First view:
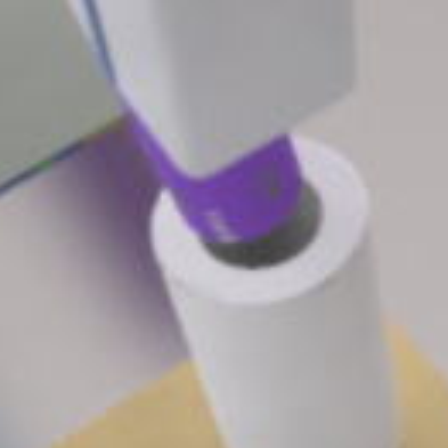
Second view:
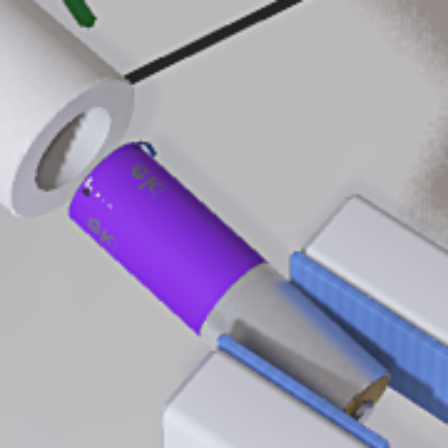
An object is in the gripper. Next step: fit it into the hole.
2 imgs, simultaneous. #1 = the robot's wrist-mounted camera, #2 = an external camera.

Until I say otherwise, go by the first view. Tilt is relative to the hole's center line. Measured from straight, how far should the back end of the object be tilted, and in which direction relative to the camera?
4°, away from the camera

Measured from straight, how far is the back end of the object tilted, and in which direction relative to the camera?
4°, toward the camera

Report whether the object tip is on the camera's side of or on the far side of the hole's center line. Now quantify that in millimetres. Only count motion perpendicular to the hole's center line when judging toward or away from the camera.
Camera's side, 0.5 mm

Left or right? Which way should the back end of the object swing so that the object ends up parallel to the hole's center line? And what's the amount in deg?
Right, 6°

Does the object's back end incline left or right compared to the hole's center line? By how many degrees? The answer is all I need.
Left, 6°
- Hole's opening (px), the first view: (259, 217)
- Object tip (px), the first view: (239, 188)
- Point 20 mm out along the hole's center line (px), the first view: (225, 84)
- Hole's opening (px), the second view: (73, 149)
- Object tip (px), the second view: (101, 179)
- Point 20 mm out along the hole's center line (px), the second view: (171, 234)
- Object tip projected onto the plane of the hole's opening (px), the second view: (73, 154)
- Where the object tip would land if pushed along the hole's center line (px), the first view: (249, 223)
